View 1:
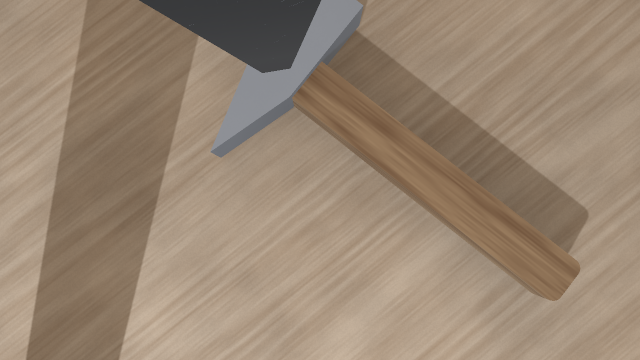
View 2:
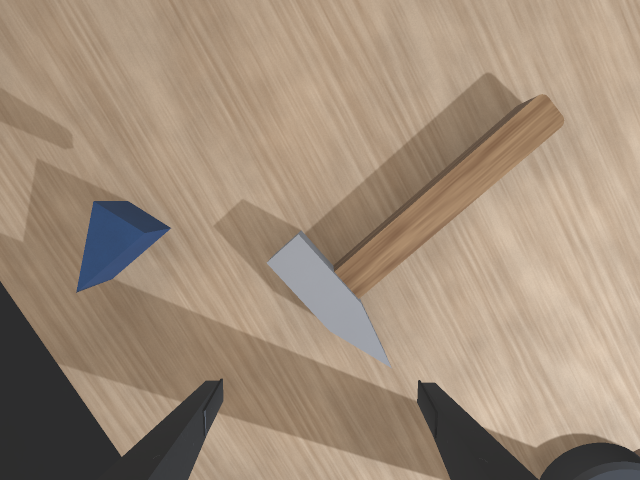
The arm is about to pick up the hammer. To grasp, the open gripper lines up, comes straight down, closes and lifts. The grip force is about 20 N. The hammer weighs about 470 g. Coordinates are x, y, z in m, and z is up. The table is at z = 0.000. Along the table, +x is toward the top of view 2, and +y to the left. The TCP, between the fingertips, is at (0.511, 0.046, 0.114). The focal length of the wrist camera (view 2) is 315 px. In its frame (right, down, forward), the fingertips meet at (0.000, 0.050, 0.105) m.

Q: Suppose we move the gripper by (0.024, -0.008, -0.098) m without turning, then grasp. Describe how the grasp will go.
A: A finger hits the hammer on the way in.

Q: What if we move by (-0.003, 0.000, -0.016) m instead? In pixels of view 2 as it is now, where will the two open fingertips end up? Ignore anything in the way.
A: (236, 371) and (404, 373)

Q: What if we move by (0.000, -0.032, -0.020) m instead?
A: (318, 360) and (482, 361)

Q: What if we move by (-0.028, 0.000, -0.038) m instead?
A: (250, 396) and (390, 397)

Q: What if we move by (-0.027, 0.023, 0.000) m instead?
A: (159, 462) and (346, 464)

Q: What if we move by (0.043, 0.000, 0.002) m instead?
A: (215, 265) and (425, 266)

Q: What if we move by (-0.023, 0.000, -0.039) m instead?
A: (250, 386) and (390, 387)

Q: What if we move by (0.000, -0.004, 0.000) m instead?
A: (235, 389) and (429, 391)
